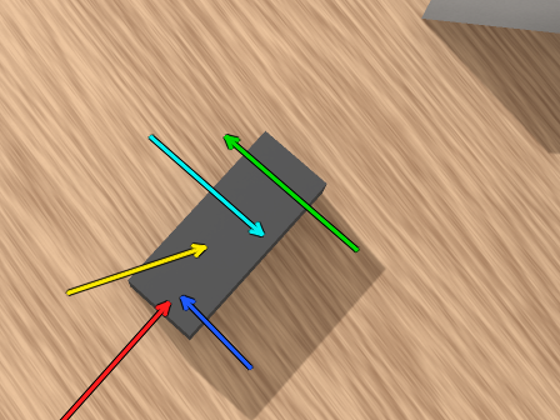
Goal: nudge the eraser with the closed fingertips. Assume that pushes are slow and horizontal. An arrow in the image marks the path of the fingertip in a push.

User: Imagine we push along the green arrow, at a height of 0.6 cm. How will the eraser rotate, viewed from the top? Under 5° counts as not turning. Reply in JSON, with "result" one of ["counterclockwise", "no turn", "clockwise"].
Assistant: {"result": "counterclockwise"}
